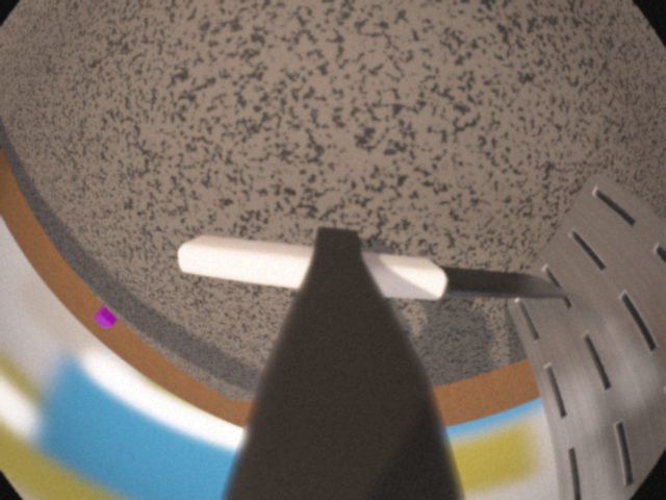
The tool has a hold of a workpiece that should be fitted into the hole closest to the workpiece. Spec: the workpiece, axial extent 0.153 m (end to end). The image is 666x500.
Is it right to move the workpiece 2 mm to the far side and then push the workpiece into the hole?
No. Tilt the workpiece's rear end 9° toward the top of the picture and 3° to the near side, pivoting on its tip. Roll it 24° clockwise, as seen from its rear end. Then make that move, and slide it straight in.
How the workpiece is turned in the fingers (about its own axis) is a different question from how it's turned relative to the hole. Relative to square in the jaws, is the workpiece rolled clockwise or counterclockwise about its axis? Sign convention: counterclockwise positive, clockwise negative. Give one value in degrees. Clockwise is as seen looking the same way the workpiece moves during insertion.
19
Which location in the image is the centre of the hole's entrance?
[556, 286]
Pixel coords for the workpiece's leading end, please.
[554, 285]
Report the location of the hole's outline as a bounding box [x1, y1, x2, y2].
[542, 265, 572, 309]
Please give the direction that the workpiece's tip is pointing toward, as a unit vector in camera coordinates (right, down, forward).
[0.99, 0.10, 0.00]
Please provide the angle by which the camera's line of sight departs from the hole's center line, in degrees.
31
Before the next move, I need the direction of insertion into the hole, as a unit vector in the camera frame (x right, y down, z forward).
[0.97, 0.25, 0.07]
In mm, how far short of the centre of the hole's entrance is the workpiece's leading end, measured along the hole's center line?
7 mm
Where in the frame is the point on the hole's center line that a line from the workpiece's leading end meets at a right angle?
[550, 284]
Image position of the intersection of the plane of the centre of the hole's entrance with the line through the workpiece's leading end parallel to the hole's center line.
[560, 287]
